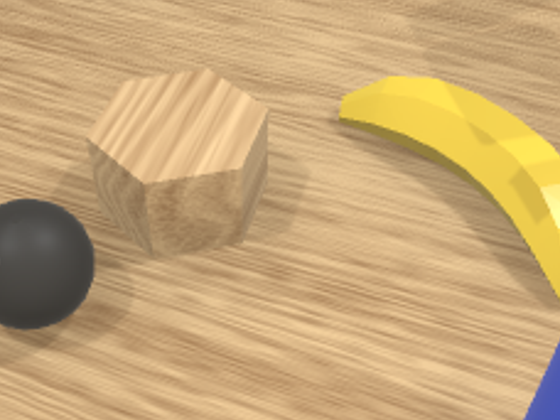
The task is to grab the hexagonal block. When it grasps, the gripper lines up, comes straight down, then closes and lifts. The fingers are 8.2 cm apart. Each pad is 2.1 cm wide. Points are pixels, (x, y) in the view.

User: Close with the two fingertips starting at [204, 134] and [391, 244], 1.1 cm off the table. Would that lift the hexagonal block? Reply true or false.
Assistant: false
